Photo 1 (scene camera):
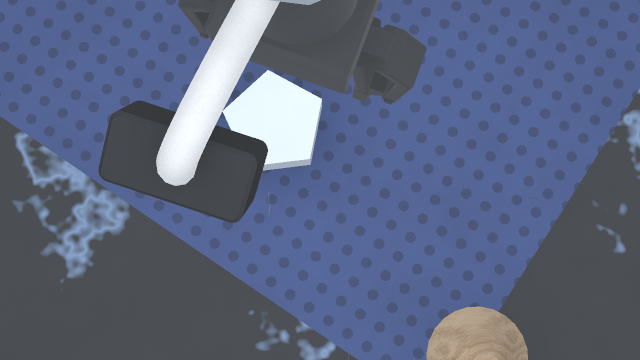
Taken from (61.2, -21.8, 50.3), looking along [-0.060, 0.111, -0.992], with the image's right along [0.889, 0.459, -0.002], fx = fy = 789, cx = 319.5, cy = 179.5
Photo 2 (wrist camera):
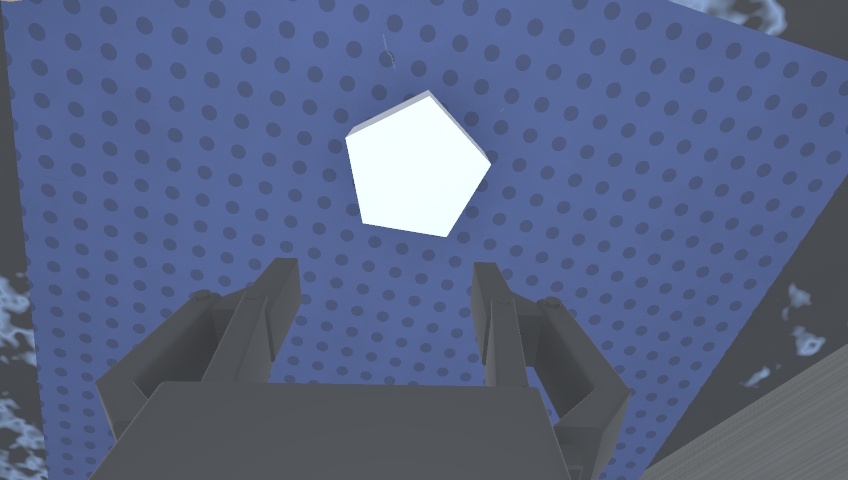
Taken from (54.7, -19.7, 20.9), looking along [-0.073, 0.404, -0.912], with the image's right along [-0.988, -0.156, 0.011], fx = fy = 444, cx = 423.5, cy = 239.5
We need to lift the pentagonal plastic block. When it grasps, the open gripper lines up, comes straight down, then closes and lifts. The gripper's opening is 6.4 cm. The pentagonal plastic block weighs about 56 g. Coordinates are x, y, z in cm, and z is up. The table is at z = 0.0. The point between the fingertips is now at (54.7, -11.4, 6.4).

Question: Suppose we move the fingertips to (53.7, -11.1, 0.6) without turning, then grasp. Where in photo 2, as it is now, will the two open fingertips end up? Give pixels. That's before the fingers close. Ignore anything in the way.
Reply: (347, 229) and (476, 232)

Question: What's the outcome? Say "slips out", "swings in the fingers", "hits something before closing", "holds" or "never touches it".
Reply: slips out
